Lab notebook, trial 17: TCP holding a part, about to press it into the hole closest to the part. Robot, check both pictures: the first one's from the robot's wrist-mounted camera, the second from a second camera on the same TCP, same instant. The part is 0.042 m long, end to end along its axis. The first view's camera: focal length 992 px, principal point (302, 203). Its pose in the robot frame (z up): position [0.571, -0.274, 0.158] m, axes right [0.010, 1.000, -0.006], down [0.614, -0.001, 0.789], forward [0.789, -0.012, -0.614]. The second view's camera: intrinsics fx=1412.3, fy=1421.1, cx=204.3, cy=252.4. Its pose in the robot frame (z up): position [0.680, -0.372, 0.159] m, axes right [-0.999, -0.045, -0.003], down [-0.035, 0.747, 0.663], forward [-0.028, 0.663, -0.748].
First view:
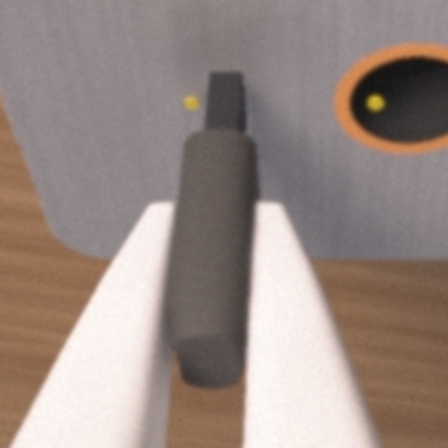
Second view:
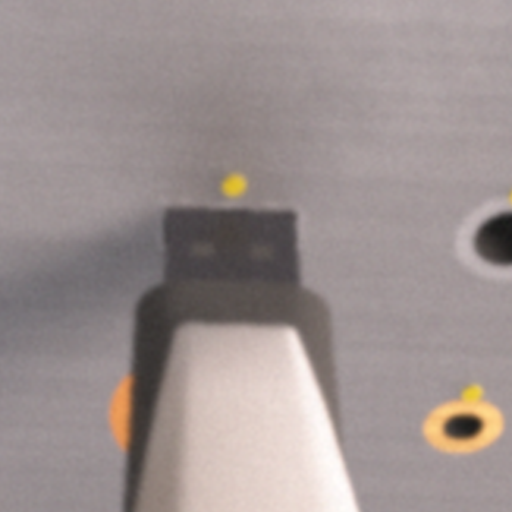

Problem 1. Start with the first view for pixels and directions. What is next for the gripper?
It's lined up and straight, so slide it straight in.

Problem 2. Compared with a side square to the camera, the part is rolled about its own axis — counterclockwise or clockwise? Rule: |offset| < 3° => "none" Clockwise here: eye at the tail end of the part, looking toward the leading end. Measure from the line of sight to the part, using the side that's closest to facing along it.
counterclockwise
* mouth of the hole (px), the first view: (228, 102)
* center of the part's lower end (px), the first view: (227, 103)
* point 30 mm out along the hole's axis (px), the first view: (216, 278)
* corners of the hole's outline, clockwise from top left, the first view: (208, 71), (243, 71), (248, 131), (215, 131)
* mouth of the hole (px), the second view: (230, 228)
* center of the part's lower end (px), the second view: (230, 228)
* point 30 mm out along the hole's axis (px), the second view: (234, 483)
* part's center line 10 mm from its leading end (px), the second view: (231, 303)
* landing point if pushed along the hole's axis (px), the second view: (230, 227)
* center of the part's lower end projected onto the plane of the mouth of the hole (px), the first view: (227, 102)
